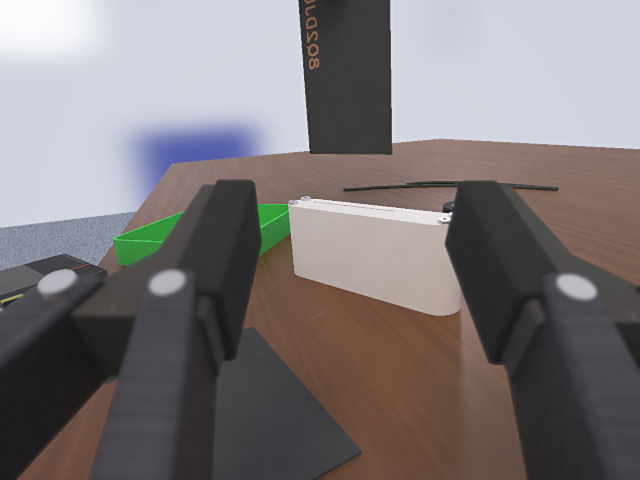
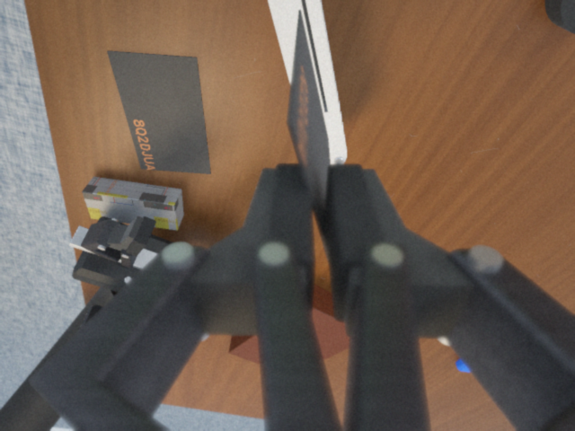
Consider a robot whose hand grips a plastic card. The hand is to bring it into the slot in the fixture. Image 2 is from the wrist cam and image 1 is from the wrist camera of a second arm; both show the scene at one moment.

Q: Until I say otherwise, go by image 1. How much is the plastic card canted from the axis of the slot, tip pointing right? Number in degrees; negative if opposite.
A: 0
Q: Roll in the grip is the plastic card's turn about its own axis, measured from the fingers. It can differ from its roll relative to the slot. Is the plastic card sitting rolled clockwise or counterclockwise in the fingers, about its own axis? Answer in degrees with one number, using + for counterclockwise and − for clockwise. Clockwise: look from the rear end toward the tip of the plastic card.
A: 15
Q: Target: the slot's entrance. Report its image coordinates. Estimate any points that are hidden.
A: (350, 206)
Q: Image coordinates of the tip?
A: (347, 154)
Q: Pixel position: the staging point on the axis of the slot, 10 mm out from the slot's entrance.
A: (349, 188)
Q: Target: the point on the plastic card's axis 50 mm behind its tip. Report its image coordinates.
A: (342, 50)
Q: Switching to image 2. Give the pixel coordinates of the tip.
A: (315, 82)
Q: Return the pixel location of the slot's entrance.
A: (315, 59)
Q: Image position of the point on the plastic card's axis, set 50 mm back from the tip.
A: (317, 145)
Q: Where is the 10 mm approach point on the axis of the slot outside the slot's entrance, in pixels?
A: (315, 66)
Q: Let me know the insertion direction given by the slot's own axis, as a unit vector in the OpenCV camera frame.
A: [0.05, -0.68, 0.74]
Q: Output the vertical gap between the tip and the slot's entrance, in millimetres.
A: 28.0 mm
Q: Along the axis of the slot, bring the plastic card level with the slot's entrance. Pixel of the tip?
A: (314, 59)
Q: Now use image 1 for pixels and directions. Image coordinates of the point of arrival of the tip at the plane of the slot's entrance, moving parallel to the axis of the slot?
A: (349, 206)
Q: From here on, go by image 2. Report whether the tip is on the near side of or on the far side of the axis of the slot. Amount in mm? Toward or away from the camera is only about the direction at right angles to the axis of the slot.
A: near side, 0.1 mm
